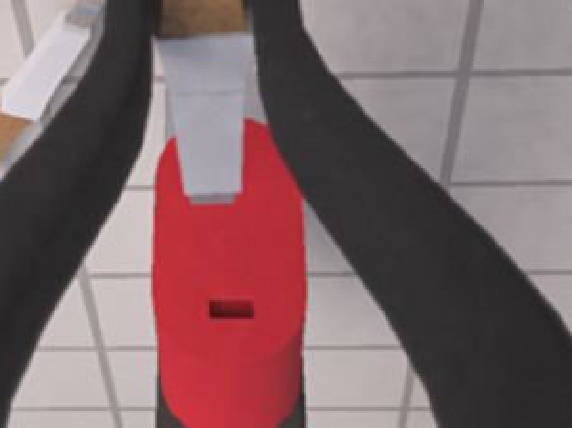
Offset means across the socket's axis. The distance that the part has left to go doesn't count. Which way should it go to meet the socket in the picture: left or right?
Right

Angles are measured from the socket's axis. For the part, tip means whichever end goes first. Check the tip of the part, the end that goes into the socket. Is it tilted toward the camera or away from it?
Away from it

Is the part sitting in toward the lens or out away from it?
out
